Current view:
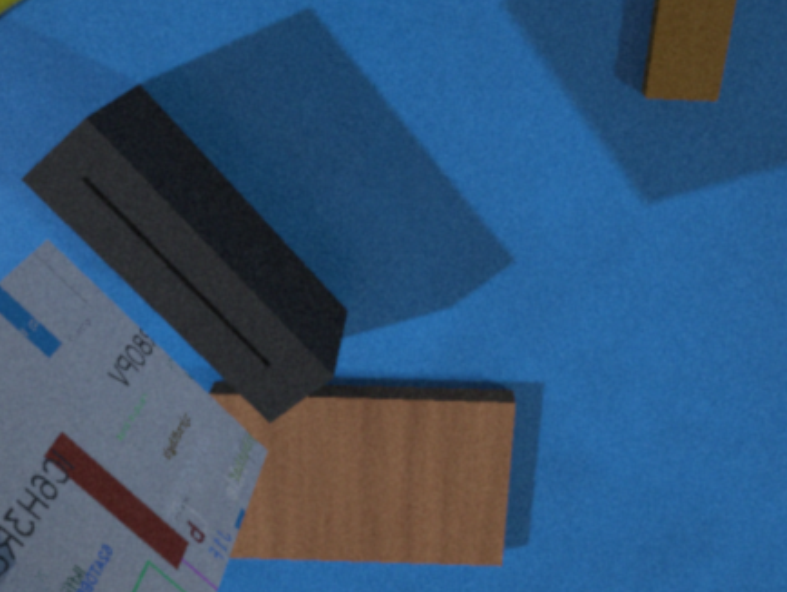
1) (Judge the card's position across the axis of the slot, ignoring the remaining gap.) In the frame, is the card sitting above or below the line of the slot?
Below
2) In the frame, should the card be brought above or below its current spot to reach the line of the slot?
Above
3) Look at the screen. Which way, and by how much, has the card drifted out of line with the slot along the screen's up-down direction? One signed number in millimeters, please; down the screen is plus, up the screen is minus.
+1.5 mm
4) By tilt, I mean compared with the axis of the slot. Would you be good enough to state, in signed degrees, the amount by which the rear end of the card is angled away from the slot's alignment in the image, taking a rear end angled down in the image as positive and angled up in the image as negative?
+2.3°
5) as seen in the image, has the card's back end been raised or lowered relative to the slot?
it's been lowered.
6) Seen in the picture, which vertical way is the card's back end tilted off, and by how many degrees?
Down, 2.3°
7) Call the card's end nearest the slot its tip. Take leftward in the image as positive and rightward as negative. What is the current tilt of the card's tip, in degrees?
-2.8°
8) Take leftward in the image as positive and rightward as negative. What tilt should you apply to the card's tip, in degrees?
2.8°
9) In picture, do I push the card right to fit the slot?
No
